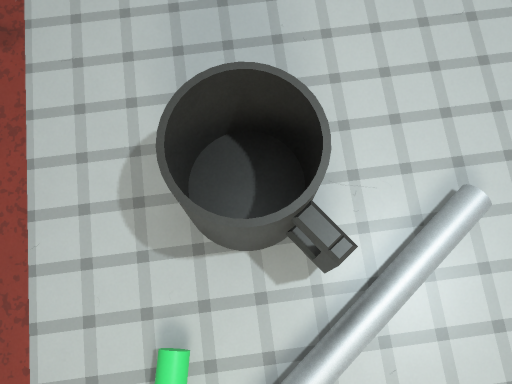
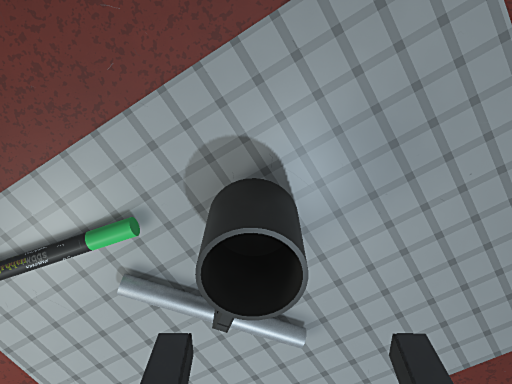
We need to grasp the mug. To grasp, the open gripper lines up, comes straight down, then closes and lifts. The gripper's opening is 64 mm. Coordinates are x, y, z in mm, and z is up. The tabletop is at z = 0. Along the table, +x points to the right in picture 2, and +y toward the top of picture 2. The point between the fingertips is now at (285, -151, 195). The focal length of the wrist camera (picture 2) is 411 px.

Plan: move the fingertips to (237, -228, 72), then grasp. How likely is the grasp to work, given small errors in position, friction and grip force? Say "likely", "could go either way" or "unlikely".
likely

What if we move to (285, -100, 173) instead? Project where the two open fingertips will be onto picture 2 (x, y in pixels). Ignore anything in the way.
(192, 171) and (392, 171)

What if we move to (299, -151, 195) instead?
(234, 344) and (433, 344)

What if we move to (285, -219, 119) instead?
(220, 331) and (334, 331)

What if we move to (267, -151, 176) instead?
(150, 304) and (325, 304)

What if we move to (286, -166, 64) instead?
(227, 203) and (329, 203)

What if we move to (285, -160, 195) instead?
(194, 365) and (386, 366)
